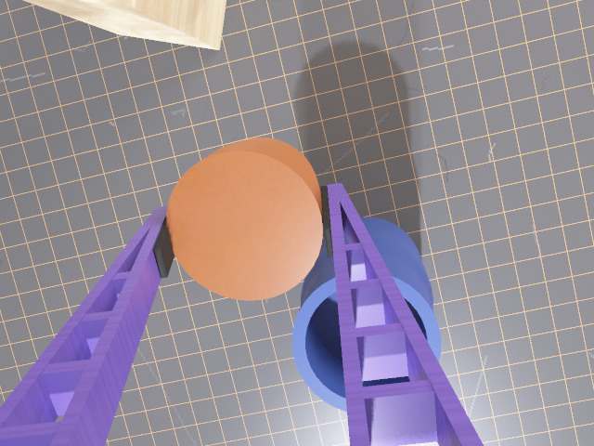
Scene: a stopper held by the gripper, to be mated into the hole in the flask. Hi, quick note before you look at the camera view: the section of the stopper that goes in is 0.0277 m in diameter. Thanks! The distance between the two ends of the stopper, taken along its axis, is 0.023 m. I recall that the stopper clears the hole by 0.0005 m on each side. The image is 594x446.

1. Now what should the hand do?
Swing the stopper's rear end 11 degrees toward the top of the picture, pivoting on its leading end. Shift the stopper 22.4 mm to the right and 36.6 mm toward the bottom of the picture. Then push it straight in.

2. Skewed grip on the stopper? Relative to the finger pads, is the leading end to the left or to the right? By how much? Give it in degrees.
Right, 5 degrees
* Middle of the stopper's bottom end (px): [264, 191]
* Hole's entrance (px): [365, 344]
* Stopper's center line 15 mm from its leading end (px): [251, 214]
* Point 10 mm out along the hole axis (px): [365, 358]
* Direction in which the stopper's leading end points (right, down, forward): [0.11, -0.33, 0.94]
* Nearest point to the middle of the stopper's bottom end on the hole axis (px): [365, 357]
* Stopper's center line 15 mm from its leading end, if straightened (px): [252, 199]
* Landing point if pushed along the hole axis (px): [270, 187]
